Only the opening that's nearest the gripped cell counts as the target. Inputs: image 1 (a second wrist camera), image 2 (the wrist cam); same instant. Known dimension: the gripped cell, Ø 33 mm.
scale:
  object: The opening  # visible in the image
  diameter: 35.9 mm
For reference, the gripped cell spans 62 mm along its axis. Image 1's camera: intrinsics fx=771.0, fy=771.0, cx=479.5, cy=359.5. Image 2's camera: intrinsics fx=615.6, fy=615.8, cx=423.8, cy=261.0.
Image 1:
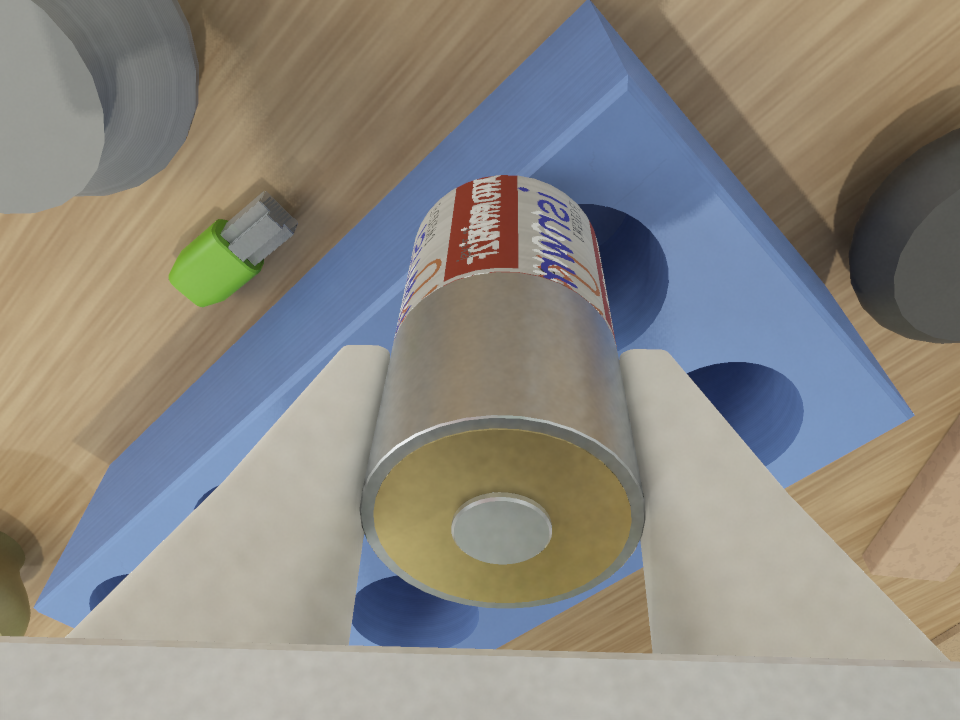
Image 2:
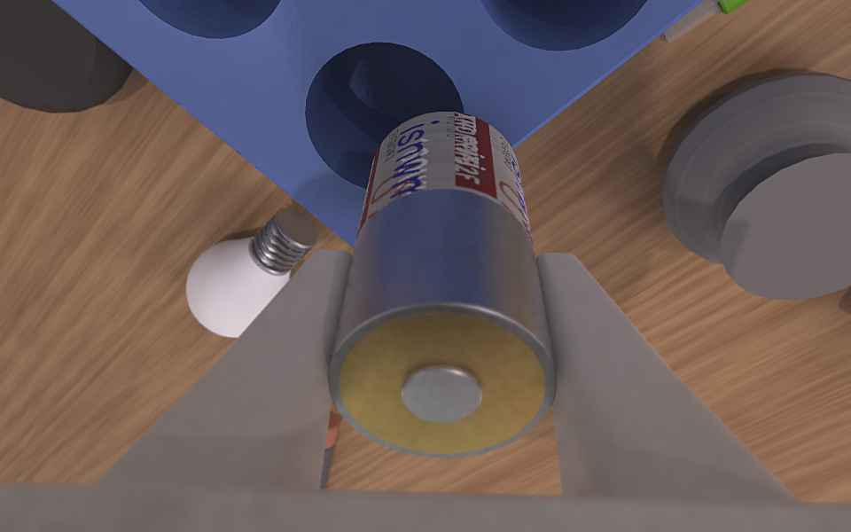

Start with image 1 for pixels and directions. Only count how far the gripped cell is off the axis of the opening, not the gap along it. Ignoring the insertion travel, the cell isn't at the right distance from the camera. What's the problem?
It's too close to the camera.
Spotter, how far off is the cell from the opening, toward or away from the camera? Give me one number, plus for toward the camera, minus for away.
+12 mm
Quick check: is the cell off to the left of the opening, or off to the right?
It's off to the left.
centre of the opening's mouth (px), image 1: x=575, y=288
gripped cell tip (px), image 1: x=505, y=261
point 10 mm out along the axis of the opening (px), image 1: x=581, y=317
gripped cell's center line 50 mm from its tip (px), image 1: x=502, y=458
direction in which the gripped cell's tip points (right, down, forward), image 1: [0.03, -0.60, 0.80]
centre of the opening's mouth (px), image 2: x=384, y=123
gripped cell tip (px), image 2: x=444, y=180
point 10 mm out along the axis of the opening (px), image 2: x=378, y=143
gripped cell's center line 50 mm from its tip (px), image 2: x=442, y=337
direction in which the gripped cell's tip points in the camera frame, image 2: [0.03, -0.60, 0.80]
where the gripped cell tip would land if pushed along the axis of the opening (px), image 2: x=446, y=165
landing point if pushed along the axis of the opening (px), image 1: x=504, y=242
